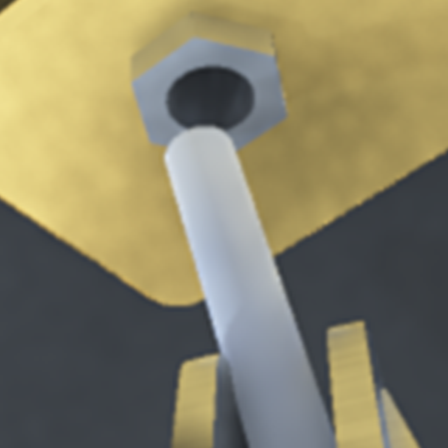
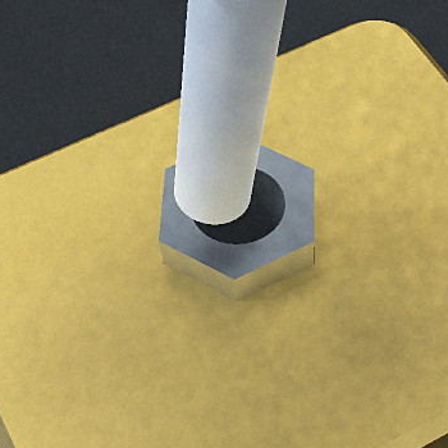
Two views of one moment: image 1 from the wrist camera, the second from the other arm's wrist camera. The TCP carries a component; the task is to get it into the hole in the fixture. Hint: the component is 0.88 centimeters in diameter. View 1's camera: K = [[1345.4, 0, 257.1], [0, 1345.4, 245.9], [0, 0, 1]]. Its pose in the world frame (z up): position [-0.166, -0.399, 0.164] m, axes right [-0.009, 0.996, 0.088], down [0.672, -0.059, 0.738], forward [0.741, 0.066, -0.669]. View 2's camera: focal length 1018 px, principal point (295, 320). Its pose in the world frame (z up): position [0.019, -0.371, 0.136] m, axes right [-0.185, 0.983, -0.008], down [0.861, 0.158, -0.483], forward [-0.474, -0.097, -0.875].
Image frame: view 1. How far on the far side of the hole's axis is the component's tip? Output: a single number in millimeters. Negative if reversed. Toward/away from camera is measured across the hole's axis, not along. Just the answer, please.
3.1
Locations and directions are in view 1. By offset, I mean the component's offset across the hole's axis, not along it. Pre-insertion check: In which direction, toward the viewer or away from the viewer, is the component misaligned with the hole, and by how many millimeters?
Away from the viewer, 3.1 mm
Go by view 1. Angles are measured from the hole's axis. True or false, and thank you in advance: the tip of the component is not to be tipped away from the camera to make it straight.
True
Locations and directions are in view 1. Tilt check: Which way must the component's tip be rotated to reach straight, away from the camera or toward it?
The tip must be rotated 1.8° toward the camera.
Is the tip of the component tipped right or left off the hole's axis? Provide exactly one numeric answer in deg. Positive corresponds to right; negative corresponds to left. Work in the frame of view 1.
-8.7
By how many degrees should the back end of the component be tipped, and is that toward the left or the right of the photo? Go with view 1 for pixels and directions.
8.7°, toward the left.
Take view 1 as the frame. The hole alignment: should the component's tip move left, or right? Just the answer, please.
Right
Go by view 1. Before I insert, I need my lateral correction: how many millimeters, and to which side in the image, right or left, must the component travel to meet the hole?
2.0 mm, right
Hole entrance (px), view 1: (210, 100)
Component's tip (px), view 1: (199, 153)
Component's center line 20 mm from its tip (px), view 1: (235, 264)
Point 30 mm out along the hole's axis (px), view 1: (227, 276)
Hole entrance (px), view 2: (237, 204)
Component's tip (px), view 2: (212, 192)
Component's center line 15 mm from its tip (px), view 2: (223, 104)
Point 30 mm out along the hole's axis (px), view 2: (219, 20)
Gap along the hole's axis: 6.3 mm
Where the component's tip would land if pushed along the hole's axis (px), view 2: (216, 224)
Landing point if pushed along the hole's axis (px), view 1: (196, 120)
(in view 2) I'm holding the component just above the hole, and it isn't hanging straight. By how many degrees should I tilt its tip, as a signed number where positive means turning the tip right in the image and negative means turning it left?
8.9°
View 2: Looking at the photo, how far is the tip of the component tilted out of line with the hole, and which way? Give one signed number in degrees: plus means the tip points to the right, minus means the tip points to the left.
-8.9°
